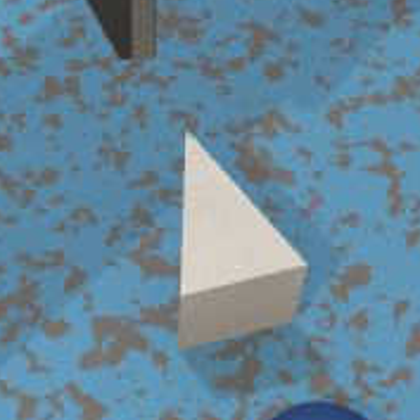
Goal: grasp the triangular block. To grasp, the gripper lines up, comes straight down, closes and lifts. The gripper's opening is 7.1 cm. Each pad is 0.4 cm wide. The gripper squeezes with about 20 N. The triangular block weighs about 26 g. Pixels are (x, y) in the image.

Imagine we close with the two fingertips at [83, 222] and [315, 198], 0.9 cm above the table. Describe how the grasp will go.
It's held firmly, and lifts cleanly.
